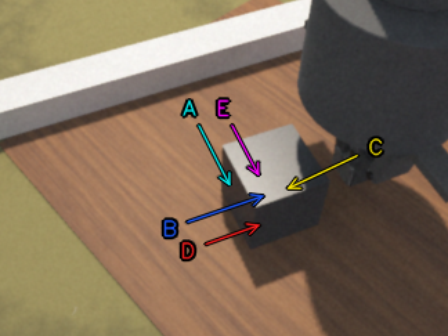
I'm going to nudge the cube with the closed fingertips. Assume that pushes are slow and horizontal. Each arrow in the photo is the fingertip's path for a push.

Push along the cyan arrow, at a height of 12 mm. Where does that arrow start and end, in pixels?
From (198, 125) to (229, 184)

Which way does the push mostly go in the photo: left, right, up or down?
down

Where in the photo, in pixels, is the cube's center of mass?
(271, 186)

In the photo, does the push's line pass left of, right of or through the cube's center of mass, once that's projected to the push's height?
Left of it

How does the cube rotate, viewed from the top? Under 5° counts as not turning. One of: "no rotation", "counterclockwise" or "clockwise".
counterclockwise
